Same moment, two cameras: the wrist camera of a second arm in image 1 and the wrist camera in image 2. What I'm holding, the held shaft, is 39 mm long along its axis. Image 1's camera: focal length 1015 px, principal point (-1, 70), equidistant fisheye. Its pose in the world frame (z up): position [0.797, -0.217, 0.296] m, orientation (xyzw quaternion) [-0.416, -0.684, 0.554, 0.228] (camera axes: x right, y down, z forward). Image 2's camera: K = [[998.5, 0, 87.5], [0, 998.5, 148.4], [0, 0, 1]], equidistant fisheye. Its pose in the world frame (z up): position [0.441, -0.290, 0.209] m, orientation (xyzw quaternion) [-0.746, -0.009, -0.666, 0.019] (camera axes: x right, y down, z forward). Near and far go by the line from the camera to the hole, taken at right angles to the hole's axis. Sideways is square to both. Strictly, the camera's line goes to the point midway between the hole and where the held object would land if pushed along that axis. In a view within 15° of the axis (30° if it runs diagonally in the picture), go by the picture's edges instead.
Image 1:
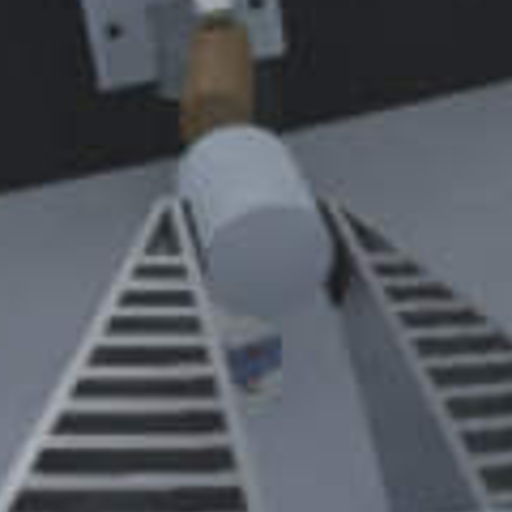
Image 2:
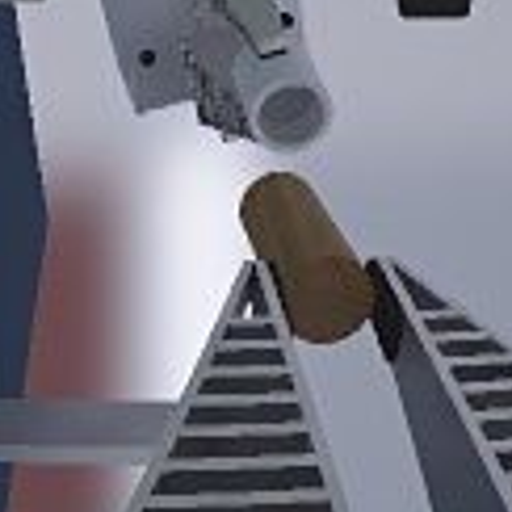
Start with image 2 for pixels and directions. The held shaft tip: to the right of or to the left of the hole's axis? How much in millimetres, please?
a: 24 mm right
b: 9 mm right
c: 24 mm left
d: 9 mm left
d
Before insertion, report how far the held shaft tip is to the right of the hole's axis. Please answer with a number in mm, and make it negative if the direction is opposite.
-9
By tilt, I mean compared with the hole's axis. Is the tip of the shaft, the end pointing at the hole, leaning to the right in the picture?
No
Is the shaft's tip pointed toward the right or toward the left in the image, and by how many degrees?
Toward the left, 5°
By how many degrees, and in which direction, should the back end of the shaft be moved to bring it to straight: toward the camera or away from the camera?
12°, away from the camera
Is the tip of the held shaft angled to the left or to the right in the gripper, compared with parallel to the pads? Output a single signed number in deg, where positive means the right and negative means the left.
0
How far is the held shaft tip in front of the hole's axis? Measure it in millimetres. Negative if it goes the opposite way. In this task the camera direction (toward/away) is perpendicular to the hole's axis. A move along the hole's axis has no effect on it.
+7
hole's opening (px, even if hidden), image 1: (235, 179)
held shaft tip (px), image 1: (215, 123)
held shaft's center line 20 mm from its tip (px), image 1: (219, 80)
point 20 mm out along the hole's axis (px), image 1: (213, 125)
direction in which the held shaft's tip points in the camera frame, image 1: [-0.23, 0.42, -0.88]
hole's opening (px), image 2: (291, 115)
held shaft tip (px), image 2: (277, 208)
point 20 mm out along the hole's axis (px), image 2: (310, 162)
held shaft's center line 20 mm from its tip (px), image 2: (301, 251)
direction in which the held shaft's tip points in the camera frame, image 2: [-0.01, -0.29, 0.96]
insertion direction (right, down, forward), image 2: [-0.01, -0.50, 0.87]
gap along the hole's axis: 42 mm
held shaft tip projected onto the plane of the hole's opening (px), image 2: (243, 104)
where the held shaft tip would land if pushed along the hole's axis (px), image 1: (260, 233)
